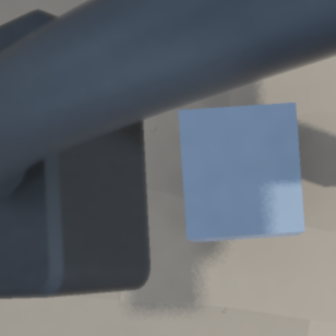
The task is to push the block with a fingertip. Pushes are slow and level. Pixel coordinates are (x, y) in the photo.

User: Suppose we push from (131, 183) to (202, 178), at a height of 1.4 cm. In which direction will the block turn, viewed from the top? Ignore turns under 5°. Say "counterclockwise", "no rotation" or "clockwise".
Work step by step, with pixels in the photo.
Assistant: In the photo, it goes mostly right.
The center of mass is at (242, 176).
The push's line passes through the center of mass.
Pushing right, through the center of mass, slides it with almost no turn.
Answer: no rotation
